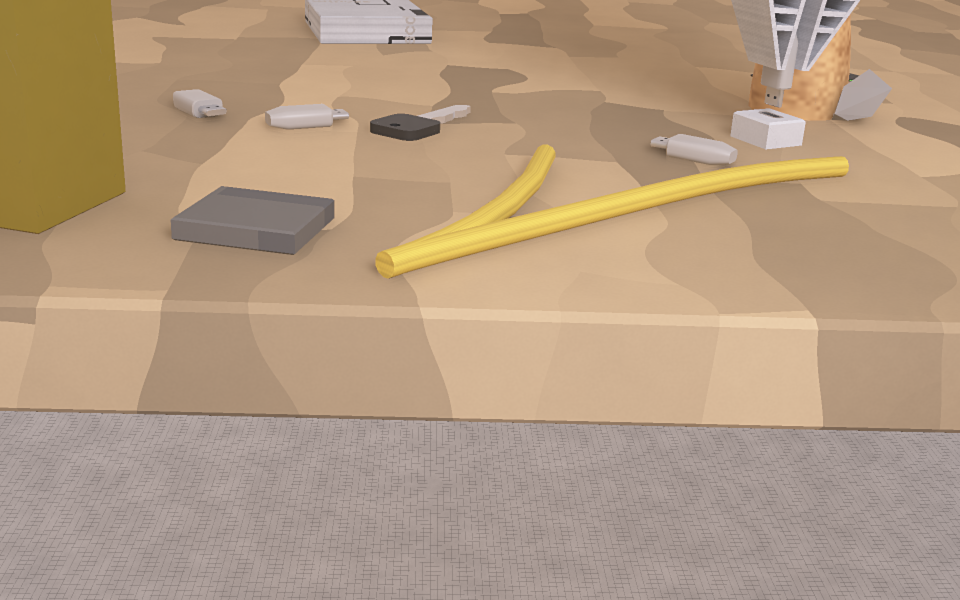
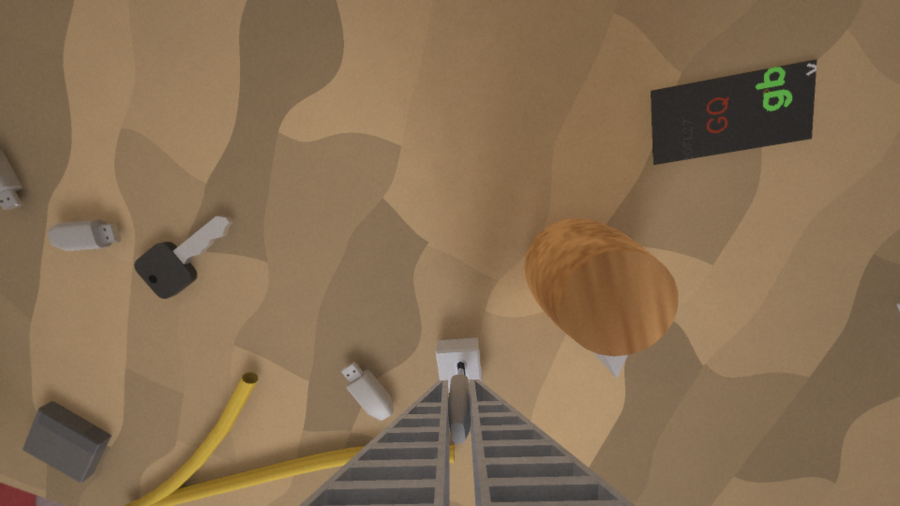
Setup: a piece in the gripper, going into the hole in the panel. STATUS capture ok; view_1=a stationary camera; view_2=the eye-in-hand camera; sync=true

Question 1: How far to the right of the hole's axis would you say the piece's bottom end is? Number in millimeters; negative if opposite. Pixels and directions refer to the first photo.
0
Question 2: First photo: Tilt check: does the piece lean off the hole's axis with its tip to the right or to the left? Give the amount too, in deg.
0°
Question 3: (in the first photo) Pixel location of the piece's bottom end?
(772, 105)
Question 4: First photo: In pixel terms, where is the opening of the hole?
(770, 114)
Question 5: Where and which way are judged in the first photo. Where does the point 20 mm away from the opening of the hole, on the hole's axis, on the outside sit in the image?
(778, 61)
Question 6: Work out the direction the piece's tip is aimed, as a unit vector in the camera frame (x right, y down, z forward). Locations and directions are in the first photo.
[-0.05, 0.92, 0.38]
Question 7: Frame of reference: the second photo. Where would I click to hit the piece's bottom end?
(461, 377)
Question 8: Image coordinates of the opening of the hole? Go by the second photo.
(461, 371)
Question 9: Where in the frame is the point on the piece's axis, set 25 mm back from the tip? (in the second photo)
(458, 422)
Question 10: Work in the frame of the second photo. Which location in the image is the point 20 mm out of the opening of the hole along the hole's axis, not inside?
(459, 404)
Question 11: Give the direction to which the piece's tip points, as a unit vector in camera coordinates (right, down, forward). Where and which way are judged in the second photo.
[0.07, -0.21, 0.98]
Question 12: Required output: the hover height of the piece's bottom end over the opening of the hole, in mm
4 mm
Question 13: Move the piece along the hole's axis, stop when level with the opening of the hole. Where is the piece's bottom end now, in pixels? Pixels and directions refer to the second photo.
(461, 371)
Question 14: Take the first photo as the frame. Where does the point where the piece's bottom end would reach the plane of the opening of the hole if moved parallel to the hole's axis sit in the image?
(771, 115)
